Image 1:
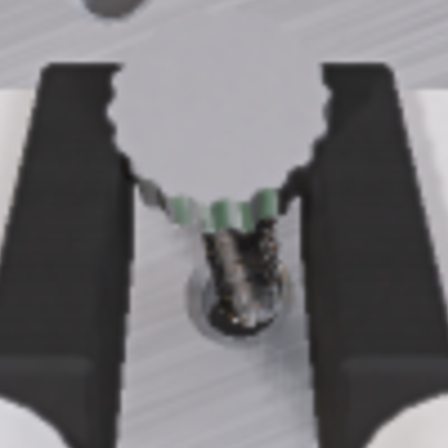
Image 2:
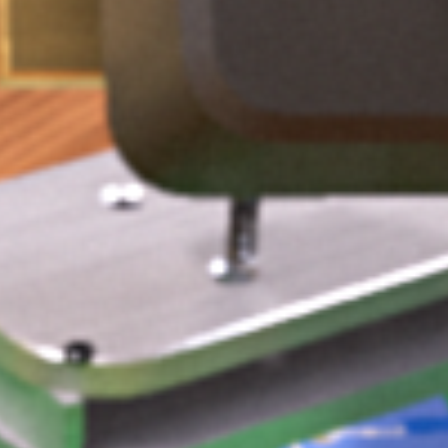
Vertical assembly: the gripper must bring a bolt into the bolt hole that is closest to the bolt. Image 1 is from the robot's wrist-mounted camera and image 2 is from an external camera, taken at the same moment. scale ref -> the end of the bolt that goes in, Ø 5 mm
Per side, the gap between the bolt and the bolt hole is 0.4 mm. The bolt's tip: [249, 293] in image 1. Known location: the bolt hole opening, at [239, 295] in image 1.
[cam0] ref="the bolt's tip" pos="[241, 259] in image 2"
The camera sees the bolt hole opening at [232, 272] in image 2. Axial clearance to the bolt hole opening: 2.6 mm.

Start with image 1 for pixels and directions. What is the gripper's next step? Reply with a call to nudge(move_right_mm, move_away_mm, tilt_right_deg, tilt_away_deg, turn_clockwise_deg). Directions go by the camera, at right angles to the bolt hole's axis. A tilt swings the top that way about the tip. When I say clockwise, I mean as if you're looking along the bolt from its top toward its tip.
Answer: nudge(-0.8, 0.9, -1, -1, 0)
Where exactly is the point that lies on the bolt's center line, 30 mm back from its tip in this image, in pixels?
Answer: [218, 107]
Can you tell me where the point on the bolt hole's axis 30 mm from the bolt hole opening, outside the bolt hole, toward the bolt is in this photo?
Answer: [196, 123]
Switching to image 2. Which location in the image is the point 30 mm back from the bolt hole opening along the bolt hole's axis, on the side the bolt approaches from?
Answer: [242, 96]
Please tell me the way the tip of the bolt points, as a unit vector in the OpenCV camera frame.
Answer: [-0.02, 0.88, 0.48]
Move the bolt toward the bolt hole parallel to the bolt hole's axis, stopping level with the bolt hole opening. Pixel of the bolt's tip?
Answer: [240, 274]
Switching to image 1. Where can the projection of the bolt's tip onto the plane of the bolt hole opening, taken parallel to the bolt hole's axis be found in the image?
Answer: [252, 304]
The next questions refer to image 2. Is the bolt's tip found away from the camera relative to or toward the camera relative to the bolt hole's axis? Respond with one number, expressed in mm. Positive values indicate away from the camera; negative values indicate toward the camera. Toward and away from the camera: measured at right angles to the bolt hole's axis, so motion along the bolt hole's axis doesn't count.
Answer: -0.4
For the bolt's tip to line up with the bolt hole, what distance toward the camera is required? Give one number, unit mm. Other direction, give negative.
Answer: -0.4
